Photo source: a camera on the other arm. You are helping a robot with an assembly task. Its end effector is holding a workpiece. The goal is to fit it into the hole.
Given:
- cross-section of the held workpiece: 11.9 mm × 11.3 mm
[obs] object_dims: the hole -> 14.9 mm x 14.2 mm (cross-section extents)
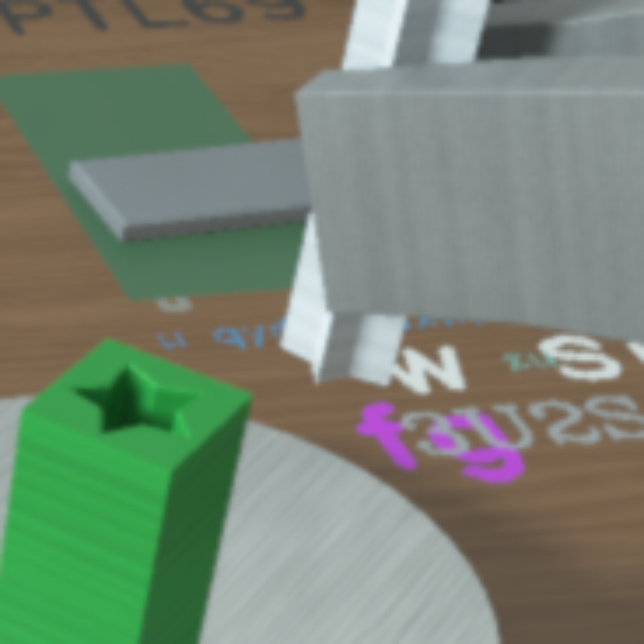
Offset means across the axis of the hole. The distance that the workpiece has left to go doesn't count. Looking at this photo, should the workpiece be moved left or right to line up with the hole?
It should be moved left.

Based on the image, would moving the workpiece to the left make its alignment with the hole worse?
No

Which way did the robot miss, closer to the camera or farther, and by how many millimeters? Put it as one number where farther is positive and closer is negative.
-7.3 mm

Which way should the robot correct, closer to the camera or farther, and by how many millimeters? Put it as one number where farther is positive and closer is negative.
+7.3 mm

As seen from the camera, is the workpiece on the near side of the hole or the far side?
near
